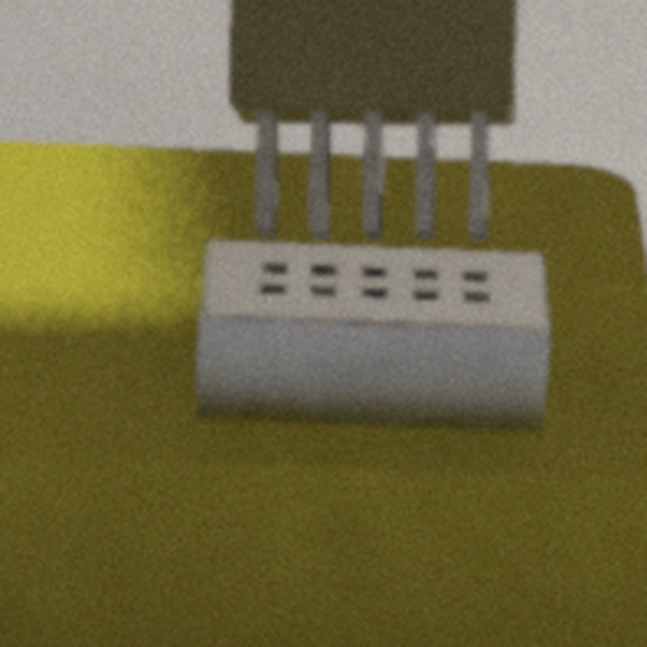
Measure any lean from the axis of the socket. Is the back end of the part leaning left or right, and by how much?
Left, 2°

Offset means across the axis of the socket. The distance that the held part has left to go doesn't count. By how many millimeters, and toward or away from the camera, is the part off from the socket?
8.8 mm toward the camera.

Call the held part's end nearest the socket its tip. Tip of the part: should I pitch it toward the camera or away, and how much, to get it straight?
Away, 29°
